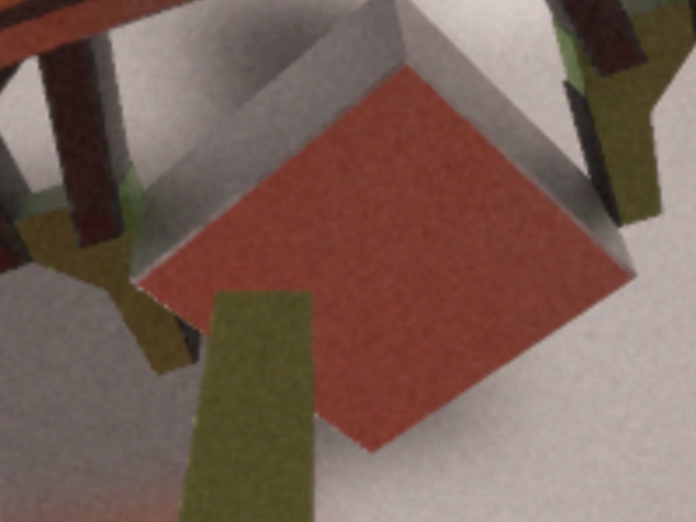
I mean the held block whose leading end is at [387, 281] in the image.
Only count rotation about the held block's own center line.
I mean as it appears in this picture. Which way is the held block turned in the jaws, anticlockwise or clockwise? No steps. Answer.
anticlockwise

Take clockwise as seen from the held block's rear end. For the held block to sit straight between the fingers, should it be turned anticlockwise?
yes

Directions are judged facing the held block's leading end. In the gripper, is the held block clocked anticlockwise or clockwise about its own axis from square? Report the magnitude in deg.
26 degrees anticlockwise

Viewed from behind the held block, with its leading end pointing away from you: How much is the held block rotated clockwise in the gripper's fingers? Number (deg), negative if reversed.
26
